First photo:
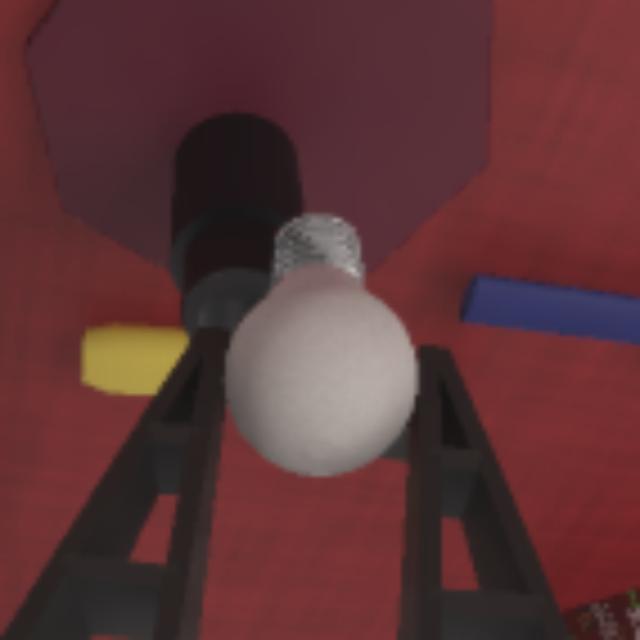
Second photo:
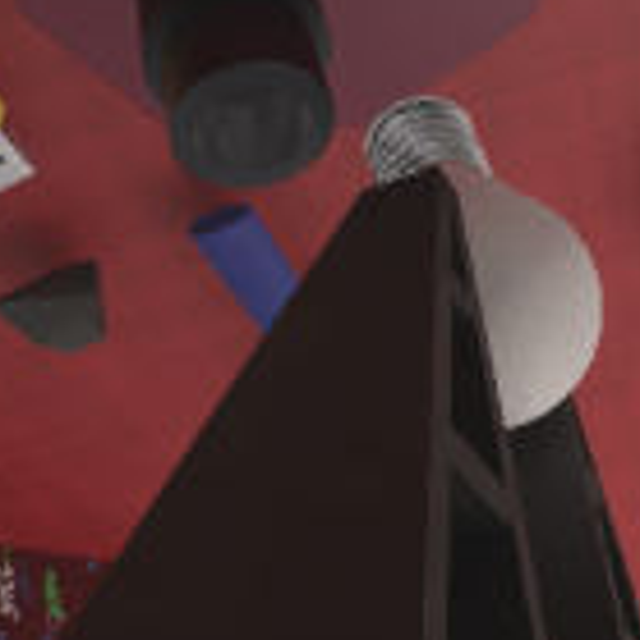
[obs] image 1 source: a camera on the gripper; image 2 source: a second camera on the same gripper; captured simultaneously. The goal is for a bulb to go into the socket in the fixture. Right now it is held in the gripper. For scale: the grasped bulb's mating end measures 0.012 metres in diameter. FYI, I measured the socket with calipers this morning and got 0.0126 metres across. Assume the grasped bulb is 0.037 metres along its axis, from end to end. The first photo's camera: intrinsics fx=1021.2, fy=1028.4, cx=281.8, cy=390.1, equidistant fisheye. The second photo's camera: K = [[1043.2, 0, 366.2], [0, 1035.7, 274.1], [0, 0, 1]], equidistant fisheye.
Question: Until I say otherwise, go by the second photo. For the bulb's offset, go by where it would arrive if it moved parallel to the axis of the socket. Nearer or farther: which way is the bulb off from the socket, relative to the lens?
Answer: Farther
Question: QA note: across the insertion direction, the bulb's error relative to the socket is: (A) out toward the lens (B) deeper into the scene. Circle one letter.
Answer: B
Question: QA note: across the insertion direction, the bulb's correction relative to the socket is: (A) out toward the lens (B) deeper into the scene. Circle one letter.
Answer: A
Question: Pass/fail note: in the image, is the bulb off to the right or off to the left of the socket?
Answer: Off to the right
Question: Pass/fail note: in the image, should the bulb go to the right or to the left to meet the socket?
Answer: To the left
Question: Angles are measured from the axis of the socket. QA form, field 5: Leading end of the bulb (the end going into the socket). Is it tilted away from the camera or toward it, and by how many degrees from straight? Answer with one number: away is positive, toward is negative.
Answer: 4°
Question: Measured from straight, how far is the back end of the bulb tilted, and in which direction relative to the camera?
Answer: 4°, toward the camera
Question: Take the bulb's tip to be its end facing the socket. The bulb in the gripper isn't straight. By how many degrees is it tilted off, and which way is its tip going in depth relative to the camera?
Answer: 4°, tip away from the camera
